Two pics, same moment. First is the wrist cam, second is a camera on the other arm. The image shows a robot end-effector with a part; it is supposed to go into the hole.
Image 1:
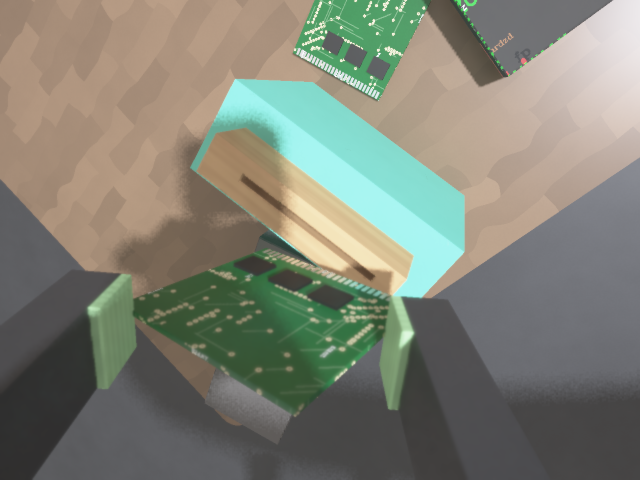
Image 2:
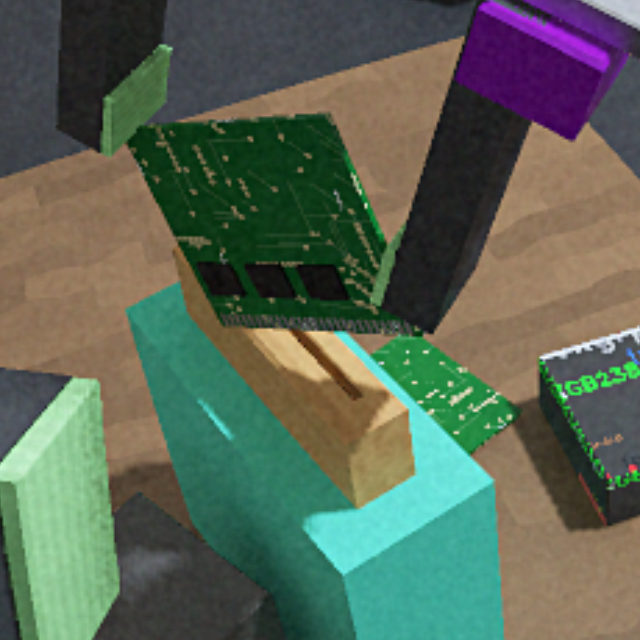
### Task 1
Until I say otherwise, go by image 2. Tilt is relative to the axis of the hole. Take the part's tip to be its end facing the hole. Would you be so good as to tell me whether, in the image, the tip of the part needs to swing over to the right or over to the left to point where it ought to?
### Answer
It needs to swing 14° over to the left.
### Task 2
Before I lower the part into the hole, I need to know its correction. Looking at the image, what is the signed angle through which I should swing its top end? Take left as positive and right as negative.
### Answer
-14°
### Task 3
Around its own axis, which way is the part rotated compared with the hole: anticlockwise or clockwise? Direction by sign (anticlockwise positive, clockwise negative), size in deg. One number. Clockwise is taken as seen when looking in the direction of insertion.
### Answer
29
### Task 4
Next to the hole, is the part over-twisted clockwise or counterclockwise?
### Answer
counterclockwise
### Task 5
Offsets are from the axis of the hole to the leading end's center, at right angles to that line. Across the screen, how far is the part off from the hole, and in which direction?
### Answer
5.7 mm to the right
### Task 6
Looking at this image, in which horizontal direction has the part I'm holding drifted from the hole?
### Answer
To the right.
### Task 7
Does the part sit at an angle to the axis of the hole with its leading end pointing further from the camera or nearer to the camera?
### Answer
Nearer
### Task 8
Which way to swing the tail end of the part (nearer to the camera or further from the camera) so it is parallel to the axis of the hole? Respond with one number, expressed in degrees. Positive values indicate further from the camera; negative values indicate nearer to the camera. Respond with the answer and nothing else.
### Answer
-11
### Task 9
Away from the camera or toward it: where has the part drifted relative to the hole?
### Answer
Toward it
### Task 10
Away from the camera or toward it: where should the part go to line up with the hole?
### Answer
Away from it
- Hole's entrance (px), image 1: (306, 228)
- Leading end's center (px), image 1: (333, 275)
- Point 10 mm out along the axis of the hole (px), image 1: (296, 237)
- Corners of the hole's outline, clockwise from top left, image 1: (243, 175), (375, 276), (370, 282), (239, 181)
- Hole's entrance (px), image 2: (292, 325)
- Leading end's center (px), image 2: (319, 329)
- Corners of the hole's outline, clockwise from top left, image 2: (228, 264), (237, 259), (364, 394), (354, 399)
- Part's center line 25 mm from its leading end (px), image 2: (273, 236)
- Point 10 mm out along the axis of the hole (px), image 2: (286, 294)
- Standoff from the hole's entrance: 12.4 mm
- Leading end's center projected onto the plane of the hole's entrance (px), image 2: (325, 369)
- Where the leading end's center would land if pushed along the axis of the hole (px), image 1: (343, 260)
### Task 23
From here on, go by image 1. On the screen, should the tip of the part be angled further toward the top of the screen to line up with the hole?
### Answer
Yes
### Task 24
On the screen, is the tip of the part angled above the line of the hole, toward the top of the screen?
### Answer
No
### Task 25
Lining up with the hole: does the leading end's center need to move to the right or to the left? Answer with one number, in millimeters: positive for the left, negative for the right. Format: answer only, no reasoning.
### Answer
12.9
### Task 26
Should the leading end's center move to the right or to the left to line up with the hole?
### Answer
Left
